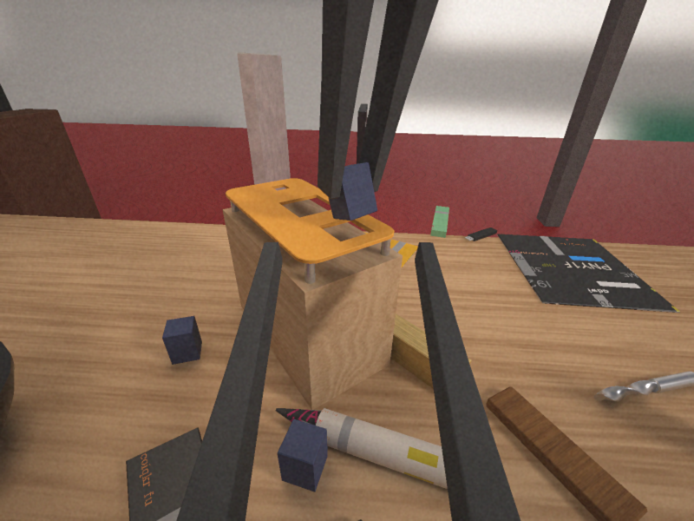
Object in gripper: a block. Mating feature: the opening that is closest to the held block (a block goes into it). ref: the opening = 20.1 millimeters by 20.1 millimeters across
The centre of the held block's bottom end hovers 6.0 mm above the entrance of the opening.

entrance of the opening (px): (346, 228)
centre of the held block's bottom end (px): (355, 215)
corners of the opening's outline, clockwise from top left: (320, 226), (350, 218), (372, 230), (341, 240)
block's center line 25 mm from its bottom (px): (345, 168)
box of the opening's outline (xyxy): [320, 218, 372, 240]
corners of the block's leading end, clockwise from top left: (334, 218), (359, 210), (376, 211), (350, 220)
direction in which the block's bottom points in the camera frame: [0.22, 0.92, 0.33]
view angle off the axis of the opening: 65°
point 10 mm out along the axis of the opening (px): (346, 211)
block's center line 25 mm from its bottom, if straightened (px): (356, 169)
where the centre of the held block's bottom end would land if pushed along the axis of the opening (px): (354, 225)

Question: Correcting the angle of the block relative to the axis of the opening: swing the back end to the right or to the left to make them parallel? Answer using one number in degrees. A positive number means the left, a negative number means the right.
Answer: -14

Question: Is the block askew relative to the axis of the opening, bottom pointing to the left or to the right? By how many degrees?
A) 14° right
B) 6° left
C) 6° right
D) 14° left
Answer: A

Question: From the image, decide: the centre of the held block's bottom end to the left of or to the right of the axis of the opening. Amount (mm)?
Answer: right, 4.8 mm

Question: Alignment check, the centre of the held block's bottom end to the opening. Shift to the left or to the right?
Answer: left

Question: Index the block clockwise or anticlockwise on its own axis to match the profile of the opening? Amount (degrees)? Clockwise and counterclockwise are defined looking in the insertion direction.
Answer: anticlockwise, 1°

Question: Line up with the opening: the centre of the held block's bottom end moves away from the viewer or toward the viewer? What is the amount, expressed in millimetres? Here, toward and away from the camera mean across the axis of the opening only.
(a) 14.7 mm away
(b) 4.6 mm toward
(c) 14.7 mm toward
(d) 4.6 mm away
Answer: b

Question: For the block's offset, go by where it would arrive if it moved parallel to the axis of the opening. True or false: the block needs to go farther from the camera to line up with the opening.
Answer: False

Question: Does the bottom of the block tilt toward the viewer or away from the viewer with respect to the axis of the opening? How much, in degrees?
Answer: toward, 12°

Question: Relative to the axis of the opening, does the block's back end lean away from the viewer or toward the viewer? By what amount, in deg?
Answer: away, 12°
